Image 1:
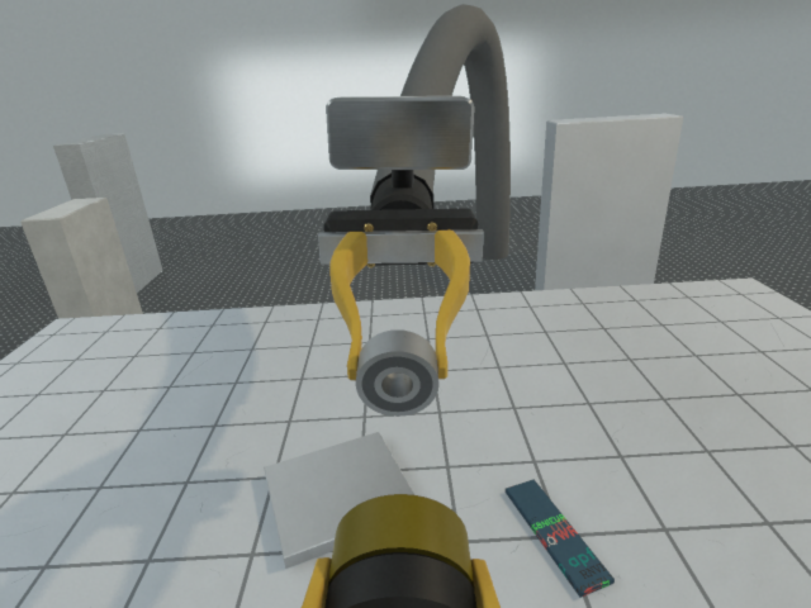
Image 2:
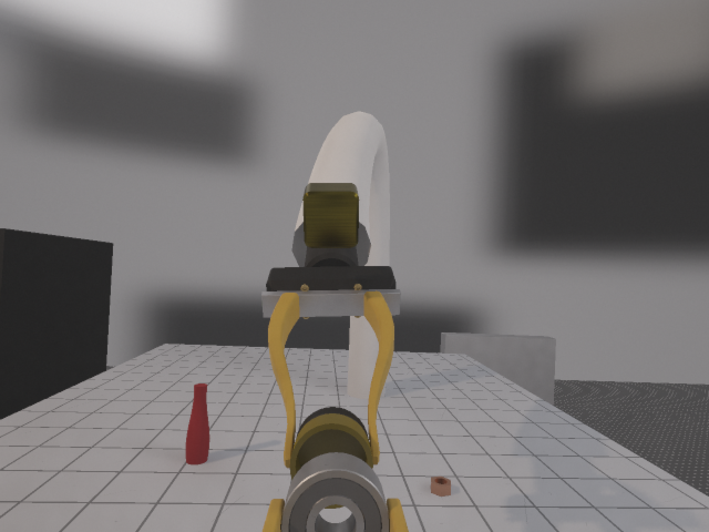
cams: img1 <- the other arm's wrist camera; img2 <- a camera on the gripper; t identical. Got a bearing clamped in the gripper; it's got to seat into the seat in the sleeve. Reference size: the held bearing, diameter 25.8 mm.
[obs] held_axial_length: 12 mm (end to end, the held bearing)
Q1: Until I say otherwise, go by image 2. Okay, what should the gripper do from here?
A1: Swing the bearing's rear end 2.6 deg farther from the camera, pivoting on its leading end. Move the bearing 1.4 mm left and 9.2 mm farther from the camera. Then push it straight in.
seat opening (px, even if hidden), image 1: [401, 540]
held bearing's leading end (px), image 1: [397, 385]
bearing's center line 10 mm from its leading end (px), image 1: [397, 365]
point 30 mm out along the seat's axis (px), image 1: [402, 447]
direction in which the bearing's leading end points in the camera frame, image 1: [0.00, 0.50, -0.86]
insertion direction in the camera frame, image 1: [0.00, 0.46, -0.89]
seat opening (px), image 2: [331, 465]
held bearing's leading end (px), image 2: [335, 503]
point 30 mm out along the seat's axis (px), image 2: [330, 507]
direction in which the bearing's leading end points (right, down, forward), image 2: [-0.04, 0.10, 0.99]
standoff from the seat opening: 46.9 mm
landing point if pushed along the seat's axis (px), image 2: [335, 440]
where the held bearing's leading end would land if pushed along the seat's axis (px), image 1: [394, 513]
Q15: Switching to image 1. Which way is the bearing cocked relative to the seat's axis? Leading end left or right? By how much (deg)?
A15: 0.0 deg
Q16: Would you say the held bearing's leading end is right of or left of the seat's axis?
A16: left
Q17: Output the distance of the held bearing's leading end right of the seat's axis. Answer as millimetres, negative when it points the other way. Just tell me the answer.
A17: -1.8
